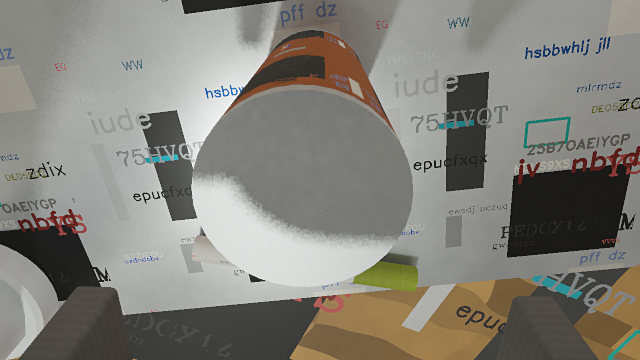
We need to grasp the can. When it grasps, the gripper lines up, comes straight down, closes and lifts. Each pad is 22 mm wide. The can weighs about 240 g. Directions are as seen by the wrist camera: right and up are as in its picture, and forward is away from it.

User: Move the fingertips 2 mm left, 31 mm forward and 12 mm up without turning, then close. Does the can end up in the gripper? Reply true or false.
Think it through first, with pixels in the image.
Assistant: Open fingertips: [166, 254] and [455, 260]
Their height above the table: 109 mm
Way in: clear.
The fingers overlap it by 25 mm from their tips.
They meet a corner or a slope.
That's too steep for friction to hold.
Answer: false

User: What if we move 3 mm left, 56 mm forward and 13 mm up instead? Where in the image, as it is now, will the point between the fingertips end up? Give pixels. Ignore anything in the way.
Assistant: [308, 245]

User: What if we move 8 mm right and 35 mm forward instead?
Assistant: [339, 291]
